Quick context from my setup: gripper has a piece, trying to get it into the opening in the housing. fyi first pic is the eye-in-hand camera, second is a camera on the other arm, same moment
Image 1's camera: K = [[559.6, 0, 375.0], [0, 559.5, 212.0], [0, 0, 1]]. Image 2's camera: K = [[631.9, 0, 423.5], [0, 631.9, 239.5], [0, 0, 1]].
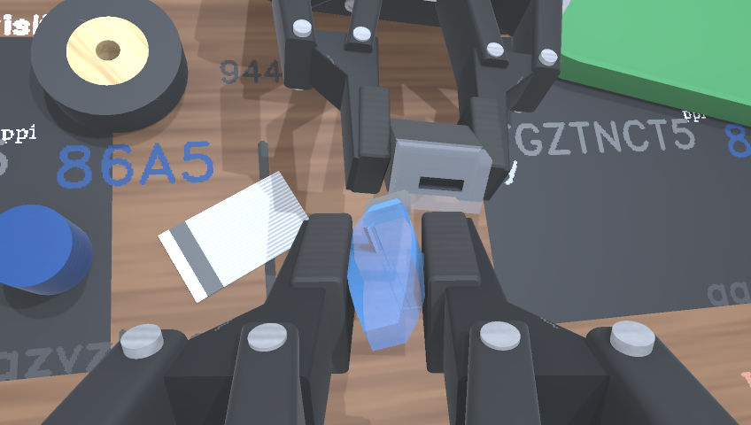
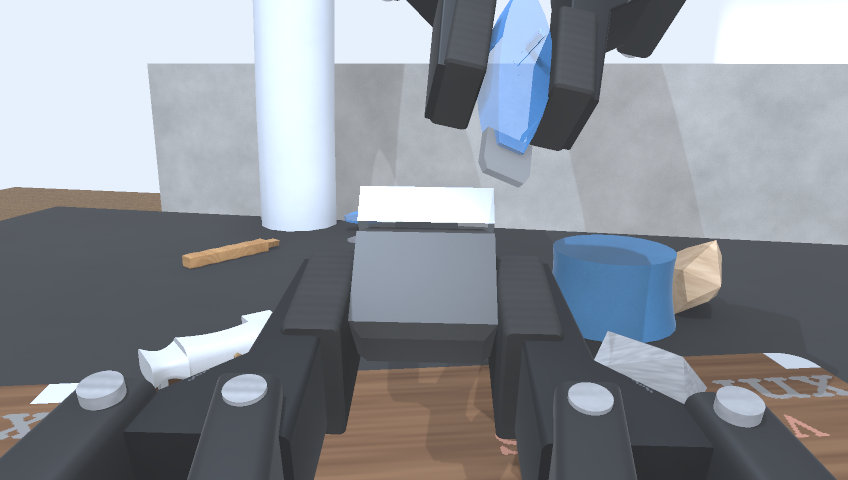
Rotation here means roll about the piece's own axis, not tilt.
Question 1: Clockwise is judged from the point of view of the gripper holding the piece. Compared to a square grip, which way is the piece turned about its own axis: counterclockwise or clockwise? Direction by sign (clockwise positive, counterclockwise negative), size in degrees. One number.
-17
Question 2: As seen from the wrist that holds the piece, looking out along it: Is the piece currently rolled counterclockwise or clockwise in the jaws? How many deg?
17° counterclockwise
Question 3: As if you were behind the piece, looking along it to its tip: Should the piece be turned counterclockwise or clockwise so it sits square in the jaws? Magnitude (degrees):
17° clockwise
